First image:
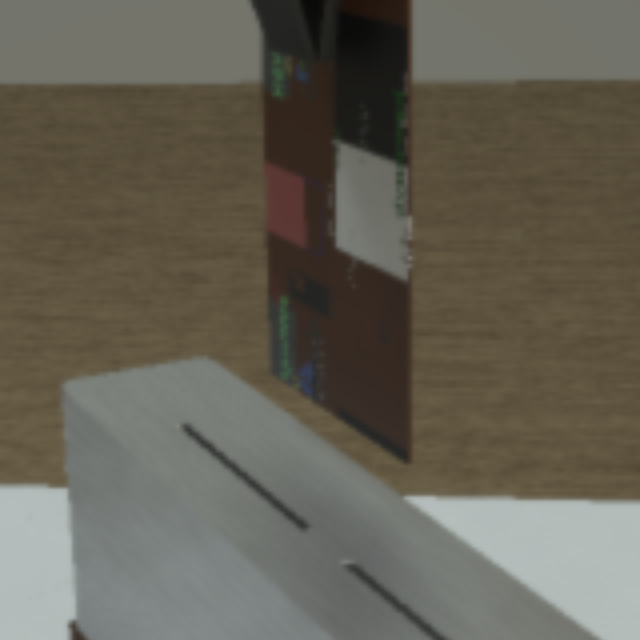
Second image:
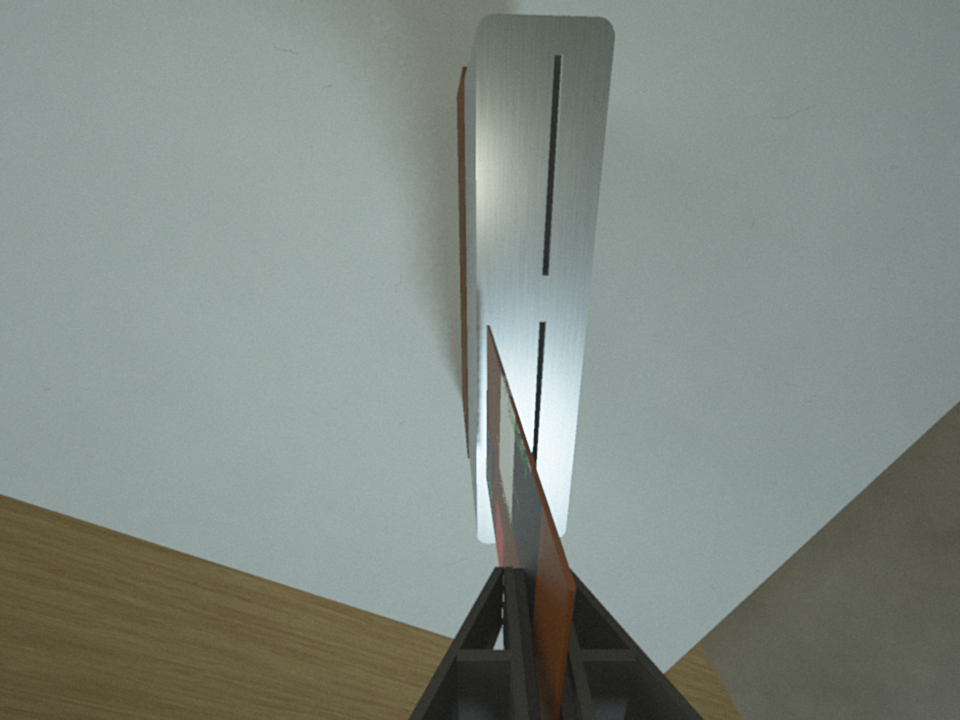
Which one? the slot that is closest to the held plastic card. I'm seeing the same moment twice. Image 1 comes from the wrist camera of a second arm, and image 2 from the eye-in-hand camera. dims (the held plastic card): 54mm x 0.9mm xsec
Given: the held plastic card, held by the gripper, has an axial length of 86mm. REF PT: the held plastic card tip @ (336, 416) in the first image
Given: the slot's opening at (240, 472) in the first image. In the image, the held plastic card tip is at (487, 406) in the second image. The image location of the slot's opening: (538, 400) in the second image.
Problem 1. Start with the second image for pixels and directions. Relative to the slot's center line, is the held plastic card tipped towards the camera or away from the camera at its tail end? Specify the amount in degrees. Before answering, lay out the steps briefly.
Tip at (487, 406)
50 mm back along its center line: (512, 527)
If it were straight, that would be at (511, 525)
The difference has a component of 2.0 px away from the camera
At about 3.72 px/mm, that's 2.0 / 3.72 = 0.5 mm
Its tail end leans asin(0.5 / 50) = 1° that way, so its tip points towards the camera
Final answer: 1° away

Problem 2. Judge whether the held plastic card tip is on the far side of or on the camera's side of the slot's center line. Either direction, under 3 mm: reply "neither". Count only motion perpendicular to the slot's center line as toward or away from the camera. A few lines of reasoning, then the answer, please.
The second image: tip at (487, 406), slot at (538, 400)
The first image: tip at (336, 416), slot at (240, 472)
Let g be the gap along the axis, d the offset away from the second image's camera, and s the offset to the right in the second image
s ≈ -16.2 mm
In the second image it looks -4.2 mm out along the axis: 0.51 g + 0.85 d + 0.09 s = -4.2
In the first image it looks 9.7 mm out along the axis: 0.92 g + 0.29 d - 0.25 s = 9.7
Solving: g = 8.8 mm, d = -8.5 mm
Final answer: Camera's side

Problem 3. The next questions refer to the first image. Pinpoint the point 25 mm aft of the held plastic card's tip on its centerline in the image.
(334, 284)

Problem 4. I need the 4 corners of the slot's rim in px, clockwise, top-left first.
(178, 425), (187, 424), (310, 526), (301, 528)

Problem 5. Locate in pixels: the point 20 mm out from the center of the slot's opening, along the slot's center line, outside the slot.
(237, 368)

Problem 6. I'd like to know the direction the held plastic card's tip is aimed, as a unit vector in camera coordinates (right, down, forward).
[0.04, 0.94, 0.34]

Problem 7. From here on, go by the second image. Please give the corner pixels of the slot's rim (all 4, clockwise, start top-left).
(539, 323), (545, 323), (536, 466), (531, 466)

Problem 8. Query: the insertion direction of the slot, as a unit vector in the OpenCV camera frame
[-0.08, -0.39, 0.92]

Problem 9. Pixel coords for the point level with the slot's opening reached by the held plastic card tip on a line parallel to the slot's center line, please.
(484, 394)

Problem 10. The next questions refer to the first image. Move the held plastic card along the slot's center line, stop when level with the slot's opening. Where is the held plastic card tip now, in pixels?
(336, 460)
